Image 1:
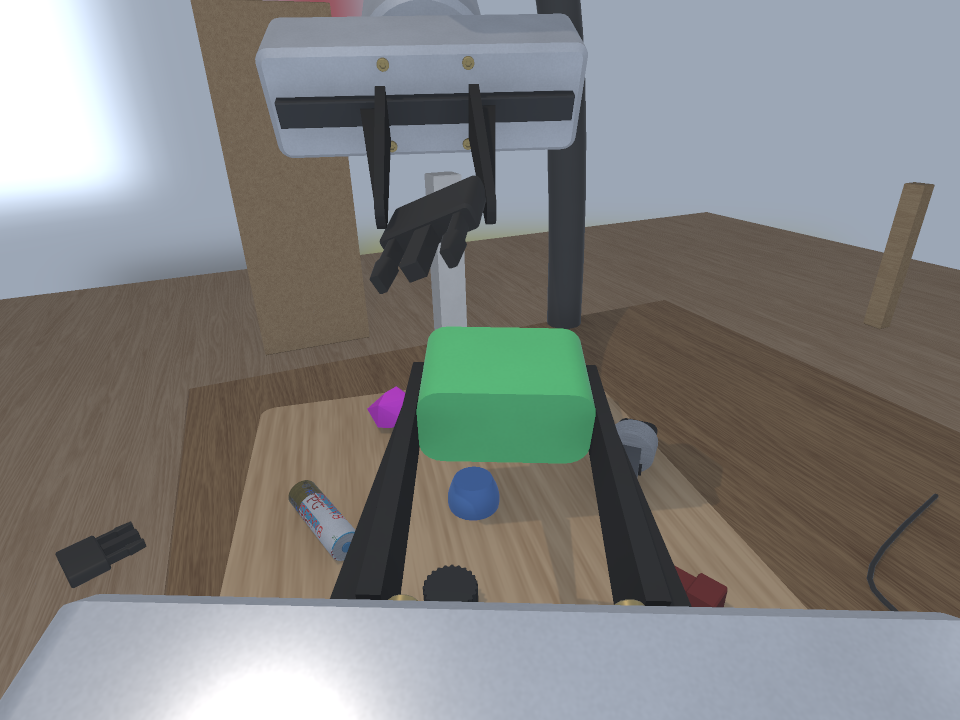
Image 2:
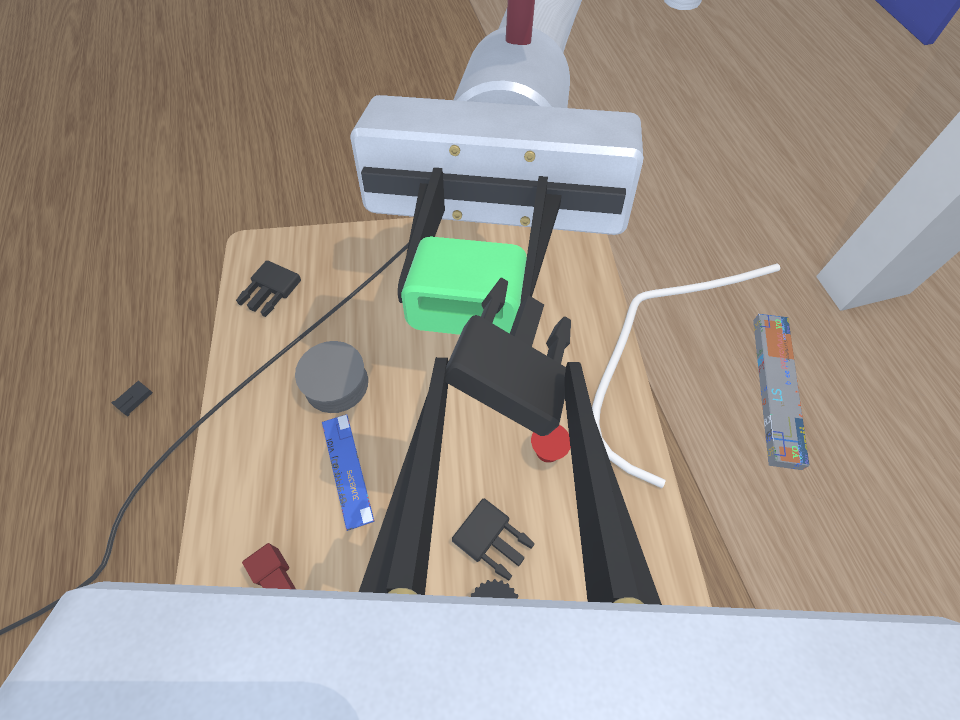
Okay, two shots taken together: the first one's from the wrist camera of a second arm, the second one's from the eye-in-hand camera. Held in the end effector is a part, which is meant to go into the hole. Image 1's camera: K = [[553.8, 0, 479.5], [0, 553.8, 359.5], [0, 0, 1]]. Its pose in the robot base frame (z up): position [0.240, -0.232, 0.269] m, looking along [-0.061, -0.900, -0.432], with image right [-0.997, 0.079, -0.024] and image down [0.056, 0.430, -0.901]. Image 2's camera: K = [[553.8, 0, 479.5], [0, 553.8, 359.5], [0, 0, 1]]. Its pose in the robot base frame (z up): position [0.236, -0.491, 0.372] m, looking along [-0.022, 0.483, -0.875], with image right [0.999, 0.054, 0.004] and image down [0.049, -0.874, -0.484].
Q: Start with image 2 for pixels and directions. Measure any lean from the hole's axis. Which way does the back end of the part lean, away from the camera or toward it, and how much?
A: Toward the camera, 5 degrees.

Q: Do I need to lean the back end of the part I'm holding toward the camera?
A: No.

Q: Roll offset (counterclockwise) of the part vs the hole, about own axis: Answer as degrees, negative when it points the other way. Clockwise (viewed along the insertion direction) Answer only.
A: -27

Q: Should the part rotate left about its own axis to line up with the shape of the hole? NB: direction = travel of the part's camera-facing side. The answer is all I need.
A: Yes

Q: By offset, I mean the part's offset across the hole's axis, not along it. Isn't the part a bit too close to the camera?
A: Yes

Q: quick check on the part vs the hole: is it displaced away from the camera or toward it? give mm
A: toward the camera, 19.9 mm

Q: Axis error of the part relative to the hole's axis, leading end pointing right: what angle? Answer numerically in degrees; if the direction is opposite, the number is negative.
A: 7

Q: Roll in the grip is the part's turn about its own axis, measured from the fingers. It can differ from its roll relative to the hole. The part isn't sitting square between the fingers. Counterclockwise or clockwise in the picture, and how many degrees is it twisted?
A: Clockwise, 27°
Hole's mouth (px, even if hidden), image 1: (501, 345)
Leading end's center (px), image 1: (412, 272)
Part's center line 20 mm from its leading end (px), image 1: (426, 237)
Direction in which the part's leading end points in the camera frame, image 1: [-0.13, 0.67, -0.73]
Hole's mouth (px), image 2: (460, 307)
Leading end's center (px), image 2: (531, 304)
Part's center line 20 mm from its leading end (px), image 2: (518, 345)
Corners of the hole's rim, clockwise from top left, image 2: (417, 295), (503, 304), (502, 319), (419, 310)
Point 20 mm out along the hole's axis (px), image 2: (450, 348)
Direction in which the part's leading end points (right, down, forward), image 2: [0.26, -0.67, 0.69]
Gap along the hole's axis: 12.0 mm
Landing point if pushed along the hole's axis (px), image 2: (535, 280)
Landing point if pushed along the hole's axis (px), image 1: (407, 293)

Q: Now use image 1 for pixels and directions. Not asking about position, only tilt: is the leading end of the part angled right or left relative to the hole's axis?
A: Left

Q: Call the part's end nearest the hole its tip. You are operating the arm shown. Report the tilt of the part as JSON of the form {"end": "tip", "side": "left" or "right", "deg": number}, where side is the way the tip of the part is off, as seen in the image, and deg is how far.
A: {"end": "tip", "side": "left", "deg": 6}
